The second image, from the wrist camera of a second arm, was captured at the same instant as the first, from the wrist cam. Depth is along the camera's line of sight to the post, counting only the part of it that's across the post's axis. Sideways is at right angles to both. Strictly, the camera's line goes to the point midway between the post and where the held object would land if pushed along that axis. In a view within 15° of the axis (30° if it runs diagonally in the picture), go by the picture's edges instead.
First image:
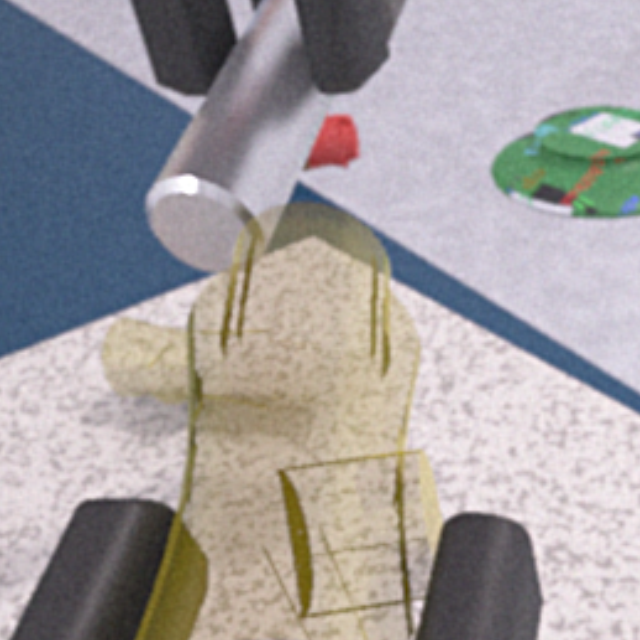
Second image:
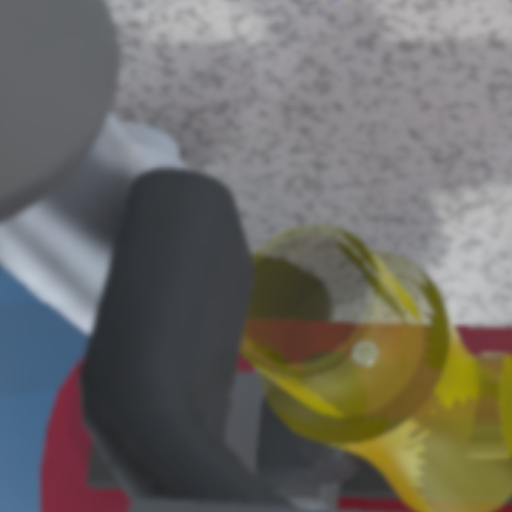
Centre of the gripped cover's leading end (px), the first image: (313, 268)
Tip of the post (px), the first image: (202, 233)
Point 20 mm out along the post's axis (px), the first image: (142, 350)
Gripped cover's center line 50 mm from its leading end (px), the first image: (288, 597)
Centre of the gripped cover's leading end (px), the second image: (302, 298)
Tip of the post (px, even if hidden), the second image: (173, 316)
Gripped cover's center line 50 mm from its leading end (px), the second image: (433, 418)
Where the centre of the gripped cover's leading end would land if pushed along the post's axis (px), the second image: (299, 292)
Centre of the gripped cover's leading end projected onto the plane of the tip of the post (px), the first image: (318, 256)
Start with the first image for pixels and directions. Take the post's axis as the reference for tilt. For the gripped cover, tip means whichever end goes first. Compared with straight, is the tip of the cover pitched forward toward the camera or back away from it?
The tip is pitched back away from the camera.
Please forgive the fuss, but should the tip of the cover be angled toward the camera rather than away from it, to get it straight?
Yes
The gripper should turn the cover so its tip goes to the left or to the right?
So the tip goes to the right.
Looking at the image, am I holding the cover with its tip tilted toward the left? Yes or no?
Yes
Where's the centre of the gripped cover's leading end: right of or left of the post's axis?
Right
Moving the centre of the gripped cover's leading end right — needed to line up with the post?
No
